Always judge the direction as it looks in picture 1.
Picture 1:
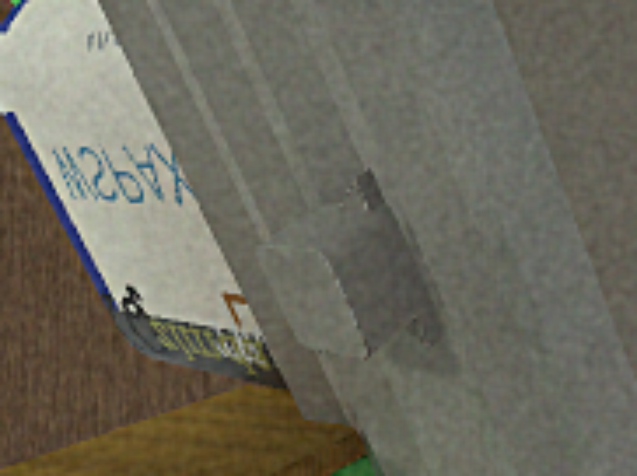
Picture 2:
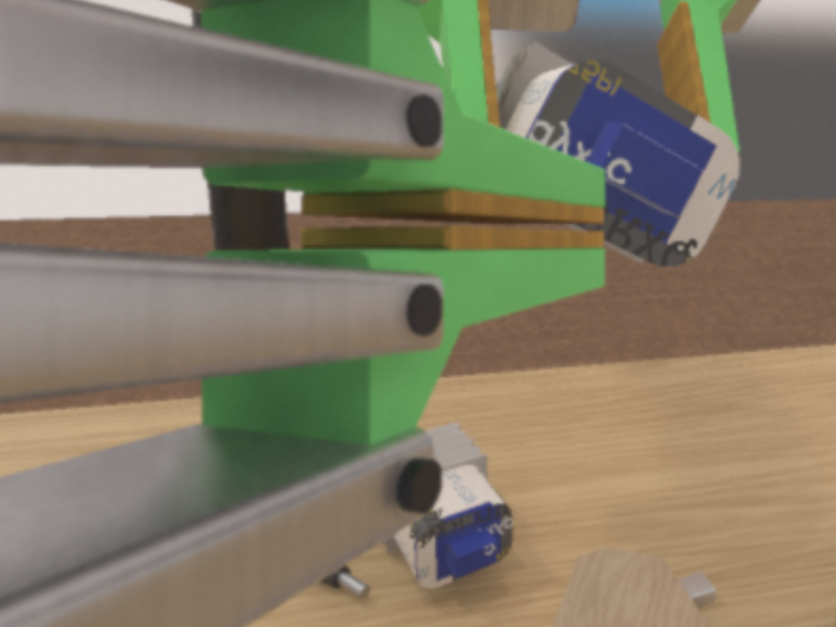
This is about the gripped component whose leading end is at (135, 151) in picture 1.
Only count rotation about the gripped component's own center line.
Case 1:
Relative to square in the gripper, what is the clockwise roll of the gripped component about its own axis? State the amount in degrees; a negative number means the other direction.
-29
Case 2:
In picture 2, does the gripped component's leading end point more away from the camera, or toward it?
Toward
